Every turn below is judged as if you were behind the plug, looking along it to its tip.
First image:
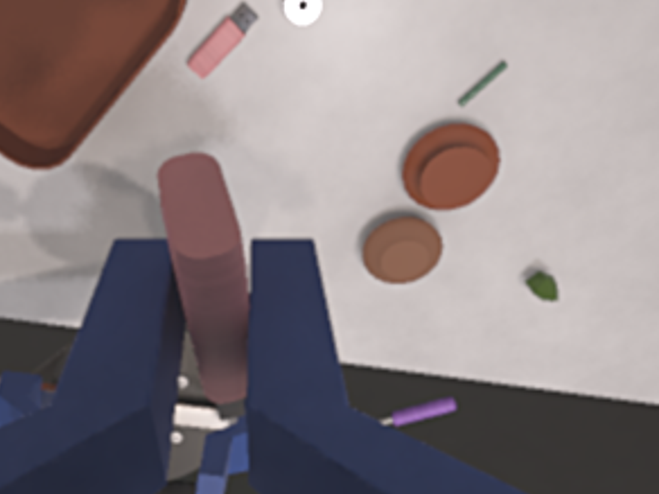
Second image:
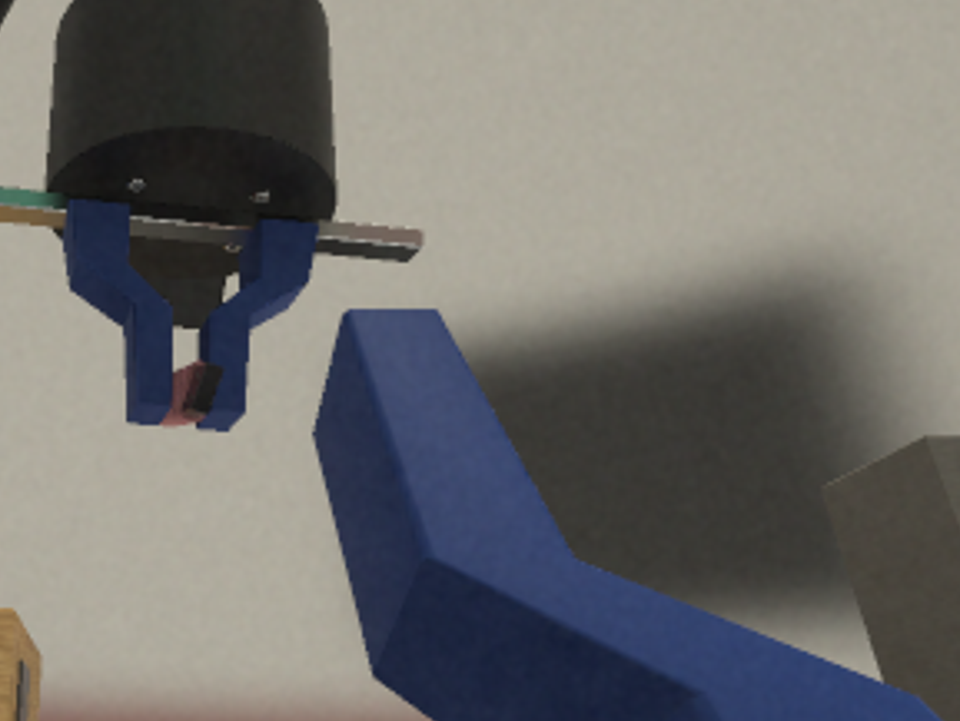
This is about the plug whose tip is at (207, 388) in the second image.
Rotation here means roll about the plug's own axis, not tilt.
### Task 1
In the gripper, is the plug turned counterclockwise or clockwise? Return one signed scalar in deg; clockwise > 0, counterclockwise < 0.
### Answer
-16
